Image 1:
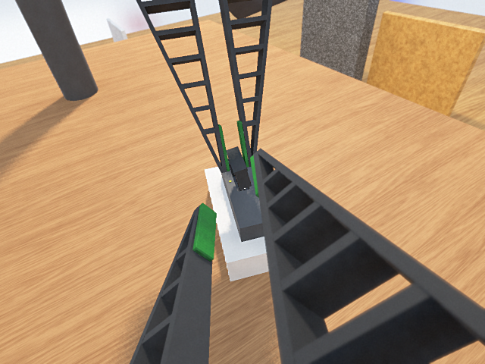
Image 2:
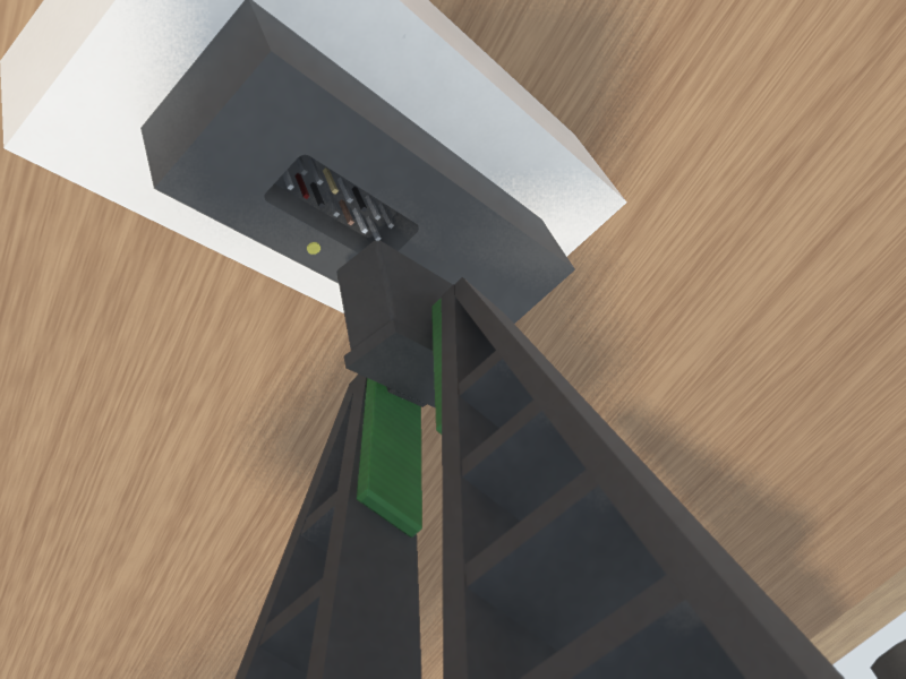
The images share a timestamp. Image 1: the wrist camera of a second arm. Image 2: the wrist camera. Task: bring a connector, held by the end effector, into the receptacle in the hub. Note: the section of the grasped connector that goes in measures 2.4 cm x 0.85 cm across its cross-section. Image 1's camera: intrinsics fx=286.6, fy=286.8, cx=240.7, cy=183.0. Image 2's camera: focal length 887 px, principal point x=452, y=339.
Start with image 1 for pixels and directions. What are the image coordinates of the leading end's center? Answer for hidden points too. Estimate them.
x=241, y=177
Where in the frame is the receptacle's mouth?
x=239, y=179
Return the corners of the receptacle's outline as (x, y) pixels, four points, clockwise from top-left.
x=230, y=170, x=241, y=168, x=250, y=189, x=237, y=191
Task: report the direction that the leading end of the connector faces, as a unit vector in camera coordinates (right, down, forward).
[0.23, 0.70, 0.68]
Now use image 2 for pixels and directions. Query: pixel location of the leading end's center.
x=412, y=287
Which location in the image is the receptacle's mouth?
x=345, y=213
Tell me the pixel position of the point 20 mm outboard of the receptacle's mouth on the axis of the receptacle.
x=385, y=305
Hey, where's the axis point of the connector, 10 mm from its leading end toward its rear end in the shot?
x=425, y=340
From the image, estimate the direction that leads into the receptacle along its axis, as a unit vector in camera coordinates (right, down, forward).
[-0.34, -0.70, 0.63]
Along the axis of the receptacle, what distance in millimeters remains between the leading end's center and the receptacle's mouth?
11 mm
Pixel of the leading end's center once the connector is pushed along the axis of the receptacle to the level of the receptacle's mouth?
x=390, y=241
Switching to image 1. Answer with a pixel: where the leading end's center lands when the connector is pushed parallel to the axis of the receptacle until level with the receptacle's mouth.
x=242, y=188
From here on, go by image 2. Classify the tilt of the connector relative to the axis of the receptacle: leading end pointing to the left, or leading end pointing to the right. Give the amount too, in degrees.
8.8 degrees right
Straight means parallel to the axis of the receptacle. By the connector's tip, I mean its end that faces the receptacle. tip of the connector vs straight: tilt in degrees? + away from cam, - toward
-3.3°
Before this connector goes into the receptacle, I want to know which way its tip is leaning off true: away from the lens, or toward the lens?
Toward the lens
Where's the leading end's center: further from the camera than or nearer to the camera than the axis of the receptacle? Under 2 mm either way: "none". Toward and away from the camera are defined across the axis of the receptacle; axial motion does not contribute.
further
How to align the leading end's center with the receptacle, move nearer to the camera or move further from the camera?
nearer
